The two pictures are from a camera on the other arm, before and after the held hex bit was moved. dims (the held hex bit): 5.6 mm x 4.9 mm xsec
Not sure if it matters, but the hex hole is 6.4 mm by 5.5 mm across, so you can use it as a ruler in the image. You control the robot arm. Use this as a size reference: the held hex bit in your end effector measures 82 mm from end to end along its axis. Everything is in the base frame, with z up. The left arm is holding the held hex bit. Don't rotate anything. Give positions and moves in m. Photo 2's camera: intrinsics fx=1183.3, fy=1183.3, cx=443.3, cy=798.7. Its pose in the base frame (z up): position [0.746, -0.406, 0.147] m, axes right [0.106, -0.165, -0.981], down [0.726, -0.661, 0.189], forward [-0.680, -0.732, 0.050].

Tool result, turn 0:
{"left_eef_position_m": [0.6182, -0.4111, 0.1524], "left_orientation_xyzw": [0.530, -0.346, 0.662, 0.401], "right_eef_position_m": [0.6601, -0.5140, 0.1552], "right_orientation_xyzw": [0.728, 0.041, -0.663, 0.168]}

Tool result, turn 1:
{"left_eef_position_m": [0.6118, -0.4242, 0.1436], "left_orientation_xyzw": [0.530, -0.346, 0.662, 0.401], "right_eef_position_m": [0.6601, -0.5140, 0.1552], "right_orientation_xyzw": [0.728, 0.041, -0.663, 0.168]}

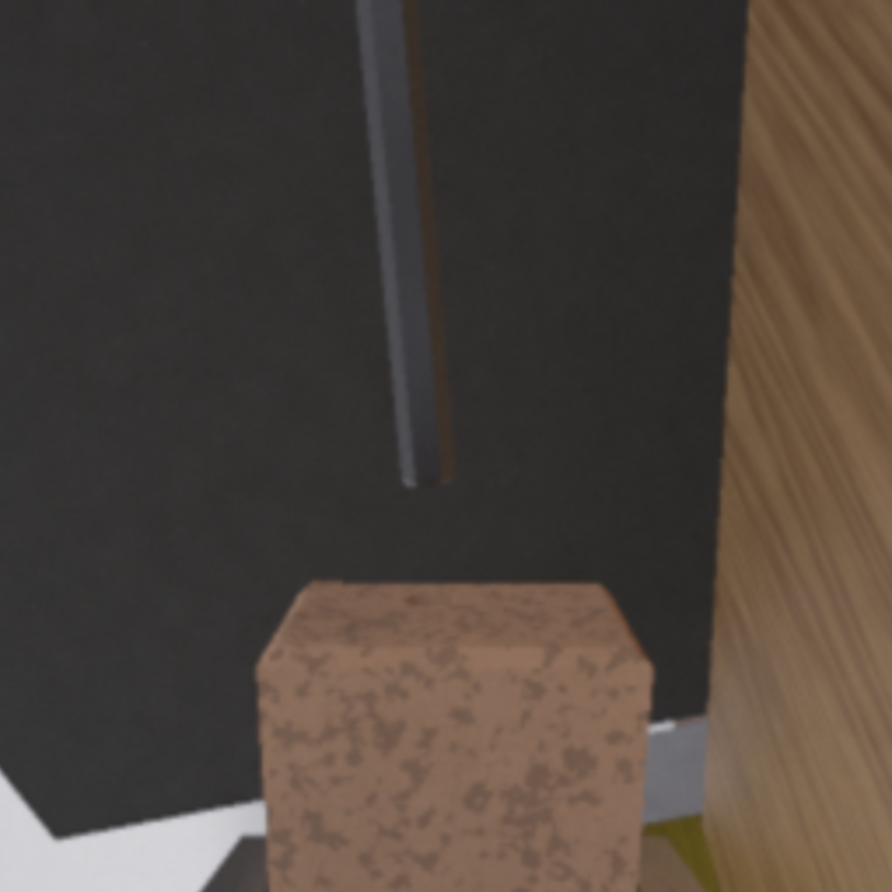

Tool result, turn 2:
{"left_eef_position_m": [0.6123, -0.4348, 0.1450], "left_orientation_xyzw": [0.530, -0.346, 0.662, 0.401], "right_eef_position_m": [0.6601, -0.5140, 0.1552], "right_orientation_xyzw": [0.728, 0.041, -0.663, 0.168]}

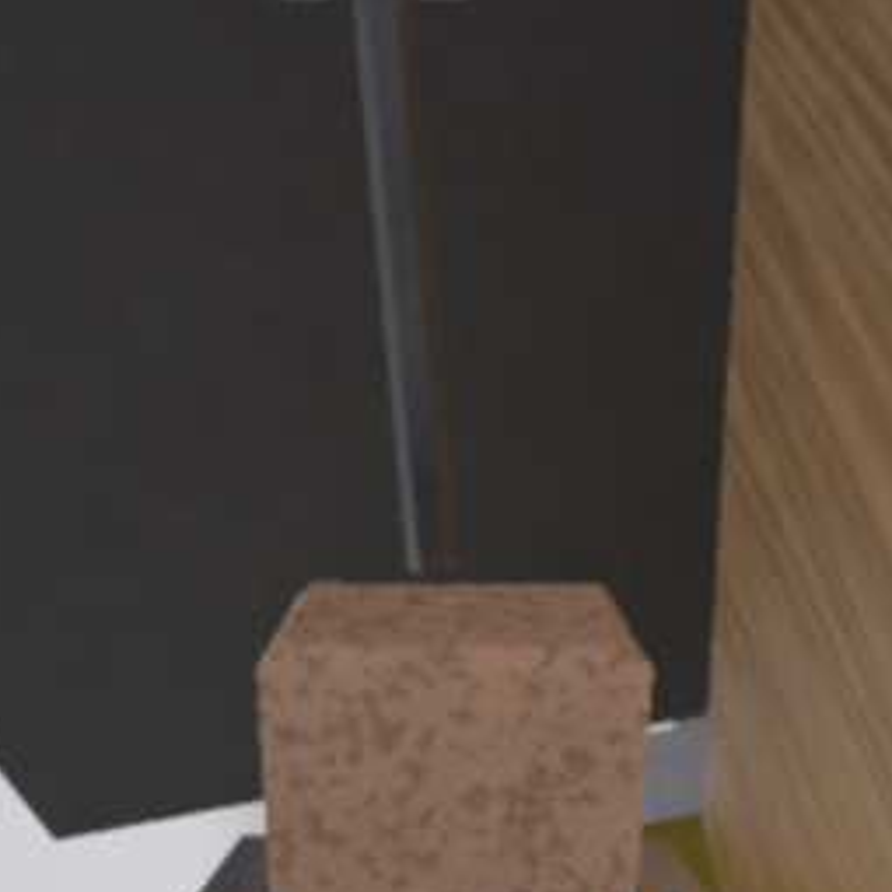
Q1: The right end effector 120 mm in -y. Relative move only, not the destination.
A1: [0.0000, -0.1200, 0.0000]
